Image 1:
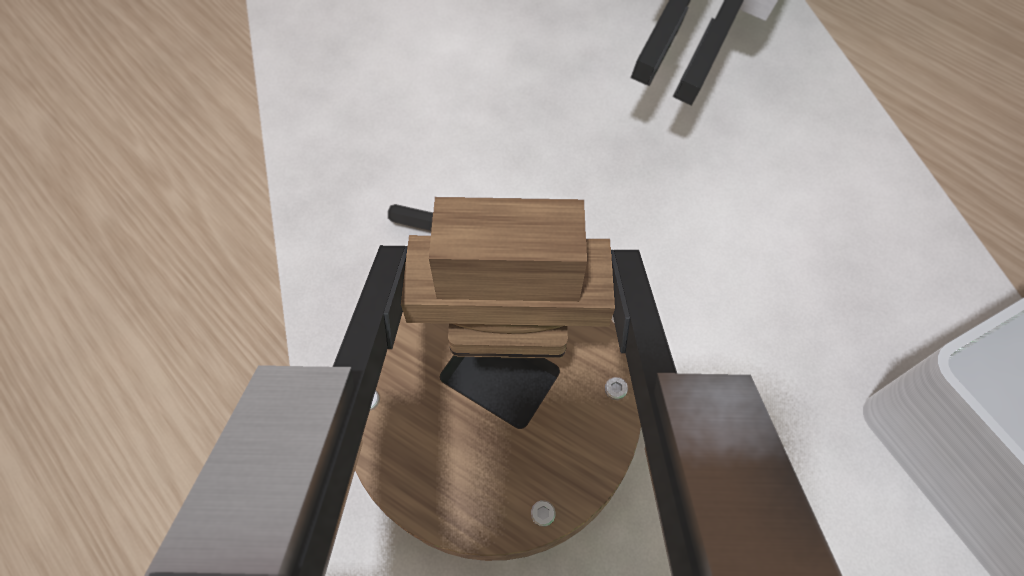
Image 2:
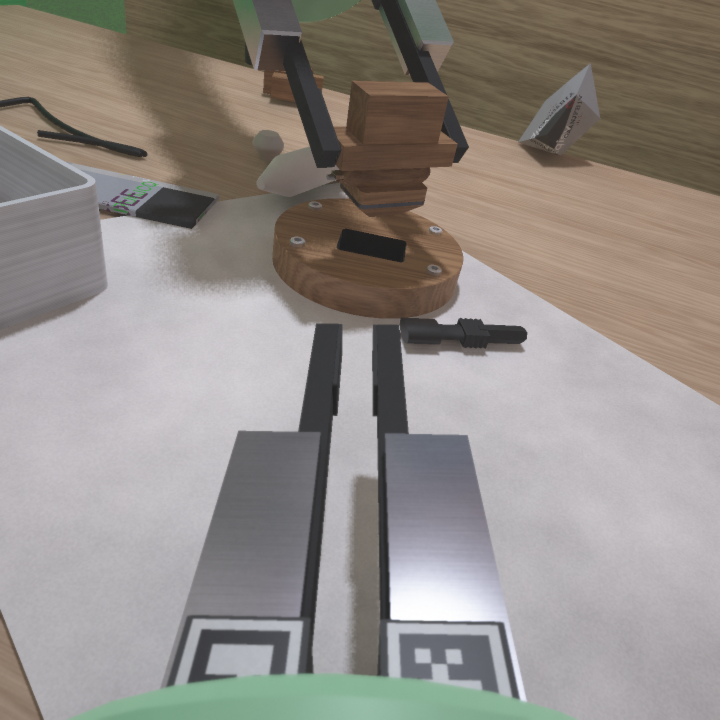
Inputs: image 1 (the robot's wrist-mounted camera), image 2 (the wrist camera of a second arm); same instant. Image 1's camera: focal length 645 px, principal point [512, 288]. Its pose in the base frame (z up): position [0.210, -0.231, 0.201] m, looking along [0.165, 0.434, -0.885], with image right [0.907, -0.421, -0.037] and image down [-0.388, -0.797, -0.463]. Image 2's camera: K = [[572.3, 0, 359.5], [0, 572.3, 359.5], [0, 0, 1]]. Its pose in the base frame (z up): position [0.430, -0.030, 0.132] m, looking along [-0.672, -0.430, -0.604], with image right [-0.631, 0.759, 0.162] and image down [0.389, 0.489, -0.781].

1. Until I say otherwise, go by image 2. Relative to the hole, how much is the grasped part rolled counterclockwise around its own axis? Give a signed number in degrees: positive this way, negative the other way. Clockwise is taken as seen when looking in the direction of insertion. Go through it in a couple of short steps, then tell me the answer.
Across its tip, its midline runs from [363, 211] to [394, 208]
Matched to the hole, that would run from [362, 206] to [396, 213]
So it's rolled about 31° counterclockwise
Final answer: 31
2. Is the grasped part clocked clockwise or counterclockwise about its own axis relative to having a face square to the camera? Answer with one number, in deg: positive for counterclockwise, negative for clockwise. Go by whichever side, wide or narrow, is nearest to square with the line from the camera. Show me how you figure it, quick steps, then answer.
Across its tip, its midline runs from [363, 211] to [394, 208]
Square to the camera, that would run from [362, 206] to [396, 213]
So it's rolled about 30° counterclockwise
Final answer: 30
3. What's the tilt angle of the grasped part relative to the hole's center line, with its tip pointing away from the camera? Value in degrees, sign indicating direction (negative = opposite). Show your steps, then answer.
If it were straight, the grasped part would be seen about 68° from end-on
It's seen about 64° from end-on
Its rear end leans 68 - 64 = 4° closer to the camera, so its tip points farther from the camera
Final answer: 4
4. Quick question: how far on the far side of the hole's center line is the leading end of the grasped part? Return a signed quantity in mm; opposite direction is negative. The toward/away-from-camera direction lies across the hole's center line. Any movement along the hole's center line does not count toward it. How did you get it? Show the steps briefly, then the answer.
Image 2: tip at [379, 209], hole at [372, 244]
Image 1: tip at [508, 329], hole at [499, 373]
Let g be the gap along the axis, d the offset away from image 2's camera, and s the offset to the right in image 2
s ≈ 0.0 mm
In image 2 it looks 15.0 mm out along the axis: 0.9 g + 0.43 d = 15.0
In image 1 it looks 11.7 mm out along the axis: 0.35 g - 0.72 d + 0.6 s = 11.7
Solving: g = 19.8 mm, d = -6.6 mm
Final answer: -6.6
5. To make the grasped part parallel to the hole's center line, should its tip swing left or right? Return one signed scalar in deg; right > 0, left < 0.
-1
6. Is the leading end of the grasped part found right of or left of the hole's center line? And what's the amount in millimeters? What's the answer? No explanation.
0.0 mm
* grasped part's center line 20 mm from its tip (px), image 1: [508, 295]
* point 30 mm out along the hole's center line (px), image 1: [493, 334]
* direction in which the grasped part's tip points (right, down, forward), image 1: [0.00, 0.50, 0.87]
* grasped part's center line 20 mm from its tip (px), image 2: [387, 164]
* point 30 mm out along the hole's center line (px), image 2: [384, 181]
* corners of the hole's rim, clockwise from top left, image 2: [343, 227], [406, 241], [404, 263], [335, 249]
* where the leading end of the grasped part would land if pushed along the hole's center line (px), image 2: [371, 251]
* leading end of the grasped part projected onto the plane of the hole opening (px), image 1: [511, 355]
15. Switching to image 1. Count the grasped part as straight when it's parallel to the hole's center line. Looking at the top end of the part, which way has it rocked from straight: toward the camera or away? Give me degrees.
Away from the camera, 2°
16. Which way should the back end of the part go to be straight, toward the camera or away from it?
Toward the camera, by 2°.
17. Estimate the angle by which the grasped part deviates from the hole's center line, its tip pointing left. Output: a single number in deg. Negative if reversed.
3
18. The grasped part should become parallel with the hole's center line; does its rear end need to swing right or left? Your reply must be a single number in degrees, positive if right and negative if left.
-3
